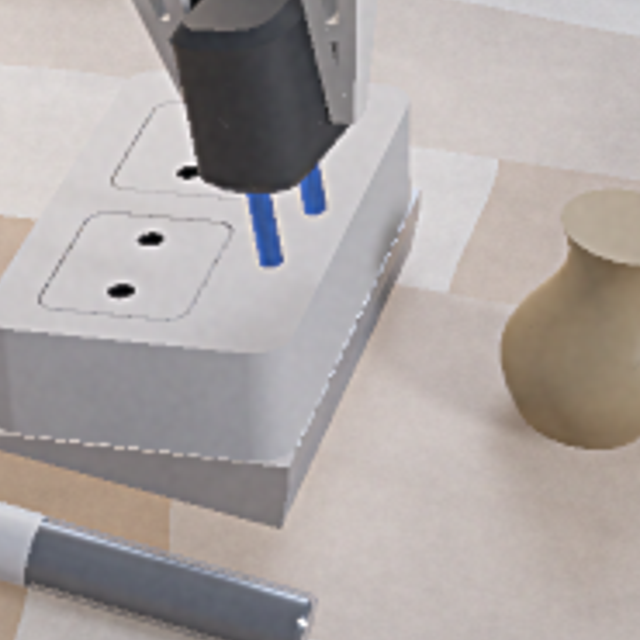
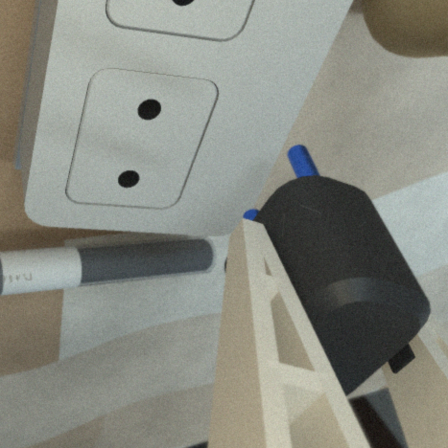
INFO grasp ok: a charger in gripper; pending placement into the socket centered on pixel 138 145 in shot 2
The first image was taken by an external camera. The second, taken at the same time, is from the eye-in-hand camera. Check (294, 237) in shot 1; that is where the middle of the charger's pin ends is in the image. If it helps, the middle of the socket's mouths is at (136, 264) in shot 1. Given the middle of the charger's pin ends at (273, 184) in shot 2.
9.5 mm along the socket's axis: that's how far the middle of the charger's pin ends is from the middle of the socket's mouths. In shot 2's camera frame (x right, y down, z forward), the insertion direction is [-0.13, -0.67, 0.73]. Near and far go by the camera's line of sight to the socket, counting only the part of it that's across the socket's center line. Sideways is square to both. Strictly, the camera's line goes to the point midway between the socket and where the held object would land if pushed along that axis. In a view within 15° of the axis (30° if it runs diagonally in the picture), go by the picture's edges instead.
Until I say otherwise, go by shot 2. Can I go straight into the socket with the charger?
Not yet. Tilt the charger's back end 6 degrees right and 5 degrees to the far side, pivoting on its leading end. Turn it 10 degrees counterclockwise, as seen from its back end. Move the charger 0.0235 m left and 0.0196 m to the near side. Then guide it straight in.
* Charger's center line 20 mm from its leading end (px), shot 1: (276, 140)
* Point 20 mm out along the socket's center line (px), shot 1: (129, 171)
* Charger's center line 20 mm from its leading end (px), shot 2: (296, 242)
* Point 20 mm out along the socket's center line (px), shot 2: (157, 201)
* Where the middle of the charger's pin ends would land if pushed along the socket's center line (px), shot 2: (259, 160)
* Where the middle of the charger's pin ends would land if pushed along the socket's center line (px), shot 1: (295, 282)
